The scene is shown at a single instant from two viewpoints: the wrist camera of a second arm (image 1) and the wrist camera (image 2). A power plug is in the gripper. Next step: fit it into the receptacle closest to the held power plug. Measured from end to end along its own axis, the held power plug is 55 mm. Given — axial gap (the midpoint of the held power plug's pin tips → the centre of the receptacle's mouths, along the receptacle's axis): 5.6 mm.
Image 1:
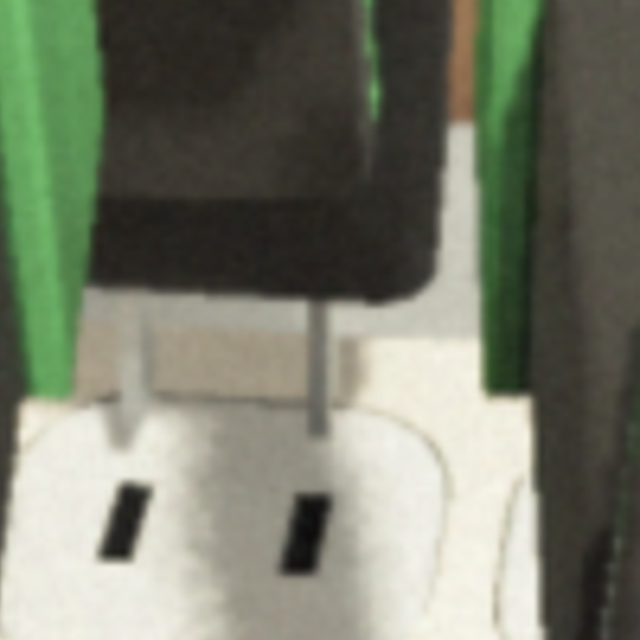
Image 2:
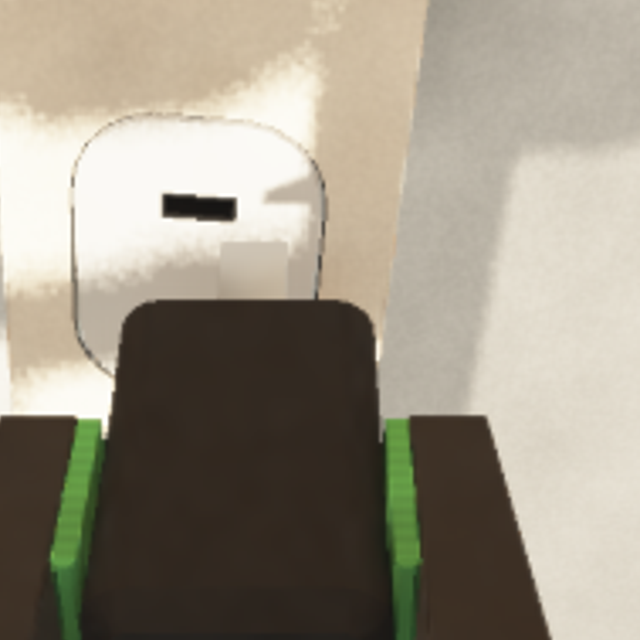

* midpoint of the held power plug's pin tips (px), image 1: [230, 404]
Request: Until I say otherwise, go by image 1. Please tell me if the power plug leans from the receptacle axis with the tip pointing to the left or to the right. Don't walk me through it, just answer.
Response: left
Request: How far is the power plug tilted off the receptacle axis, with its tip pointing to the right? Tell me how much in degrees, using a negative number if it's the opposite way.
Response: -4.6
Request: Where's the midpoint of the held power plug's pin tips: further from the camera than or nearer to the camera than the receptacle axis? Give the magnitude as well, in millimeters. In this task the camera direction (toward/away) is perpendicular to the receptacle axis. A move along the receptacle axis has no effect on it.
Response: further, 5.8 mm
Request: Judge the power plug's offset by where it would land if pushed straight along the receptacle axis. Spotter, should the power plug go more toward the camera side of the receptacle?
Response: Yes
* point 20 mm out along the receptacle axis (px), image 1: [184, 312]
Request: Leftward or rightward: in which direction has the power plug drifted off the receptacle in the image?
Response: Rightward
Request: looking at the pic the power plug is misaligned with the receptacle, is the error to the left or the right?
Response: to the right
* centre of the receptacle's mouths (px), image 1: [215, 527]
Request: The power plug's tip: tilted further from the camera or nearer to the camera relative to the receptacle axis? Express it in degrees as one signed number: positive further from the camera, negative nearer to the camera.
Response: 0.9
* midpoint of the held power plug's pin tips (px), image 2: [256, 301]
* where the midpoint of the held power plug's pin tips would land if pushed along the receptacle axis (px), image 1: [238, 462]
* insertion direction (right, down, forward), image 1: [0.06, 0.81, 0.58]
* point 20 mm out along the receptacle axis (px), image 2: [184, 374]
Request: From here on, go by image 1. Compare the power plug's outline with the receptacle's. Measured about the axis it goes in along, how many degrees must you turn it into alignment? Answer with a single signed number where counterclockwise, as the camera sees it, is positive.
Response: -4.7 degrees
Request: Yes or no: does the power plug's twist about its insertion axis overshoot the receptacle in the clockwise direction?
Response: No
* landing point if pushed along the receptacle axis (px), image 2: [257, 273]
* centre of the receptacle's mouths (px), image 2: [196, 265]
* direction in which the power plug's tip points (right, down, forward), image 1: [-0.02, 0.81, 0.58]
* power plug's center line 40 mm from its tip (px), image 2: [245, 595]
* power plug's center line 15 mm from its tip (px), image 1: [227, 241]
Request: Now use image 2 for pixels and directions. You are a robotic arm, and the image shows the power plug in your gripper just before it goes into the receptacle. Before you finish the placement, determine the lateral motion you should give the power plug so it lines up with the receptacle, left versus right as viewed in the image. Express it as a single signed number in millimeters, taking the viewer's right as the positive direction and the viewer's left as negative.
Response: -6.2 mm
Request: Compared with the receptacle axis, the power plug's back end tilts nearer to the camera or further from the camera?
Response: further
